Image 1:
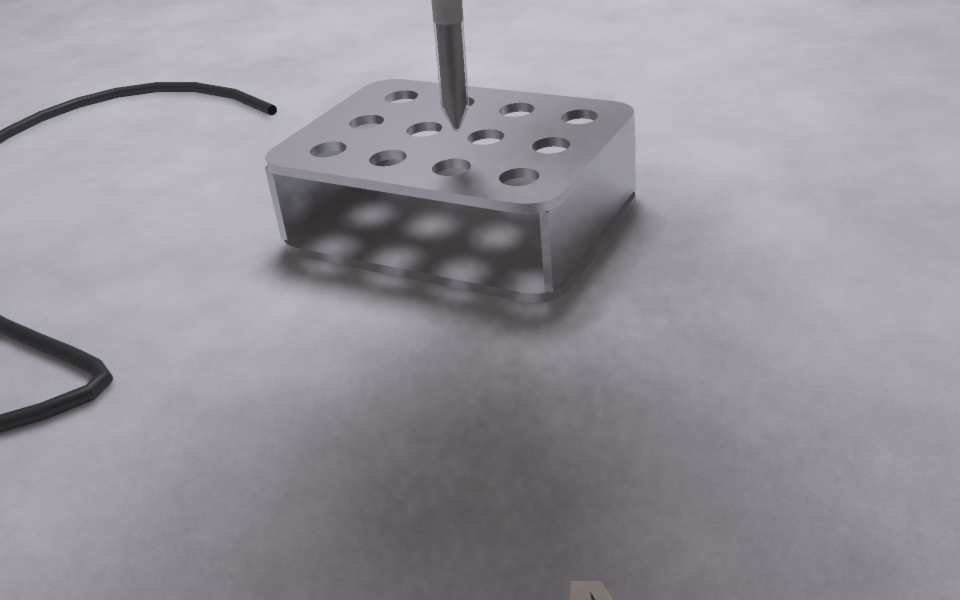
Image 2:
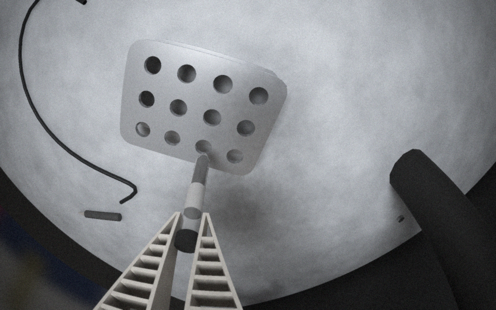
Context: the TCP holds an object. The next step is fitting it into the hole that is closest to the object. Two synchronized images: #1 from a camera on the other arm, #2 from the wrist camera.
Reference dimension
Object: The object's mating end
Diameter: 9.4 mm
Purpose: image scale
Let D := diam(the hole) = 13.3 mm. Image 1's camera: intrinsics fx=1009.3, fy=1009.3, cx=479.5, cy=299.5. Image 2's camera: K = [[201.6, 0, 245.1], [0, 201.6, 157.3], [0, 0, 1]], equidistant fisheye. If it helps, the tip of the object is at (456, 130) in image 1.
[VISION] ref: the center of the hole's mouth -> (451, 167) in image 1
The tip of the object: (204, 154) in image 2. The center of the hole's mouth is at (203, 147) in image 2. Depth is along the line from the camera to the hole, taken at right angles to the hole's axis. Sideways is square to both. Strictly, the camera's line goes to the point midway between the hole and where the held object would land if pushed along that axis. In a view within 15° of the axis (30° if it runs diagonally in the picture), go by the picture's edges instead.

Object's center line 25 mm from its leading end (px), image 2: (199, 175)
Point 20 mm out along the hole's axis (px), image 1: (444, 111)
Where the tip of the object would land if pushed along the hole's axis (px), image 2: (206, 145)
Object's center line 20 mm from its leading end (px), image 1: (452, 72)
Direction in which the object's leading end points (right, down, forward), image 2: [-0.05, -0.54, 0.84]
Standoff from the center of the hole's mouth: 12.7 mm
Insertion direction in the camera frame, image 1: [0.09, 0.84, 0.54]
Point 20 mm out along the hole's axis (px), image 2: (198, 161)
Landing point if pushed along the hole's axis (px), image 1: (460, 164)
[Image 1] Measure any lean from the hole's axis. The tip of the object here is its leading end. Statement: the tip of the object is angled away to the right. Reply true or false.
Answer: false
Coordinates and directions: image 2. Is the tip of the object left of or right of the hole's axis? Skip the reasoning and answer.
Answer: Right
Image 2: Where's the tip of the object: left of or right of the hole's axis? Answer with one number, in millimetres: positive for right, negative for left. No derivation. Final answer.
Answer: 2.1
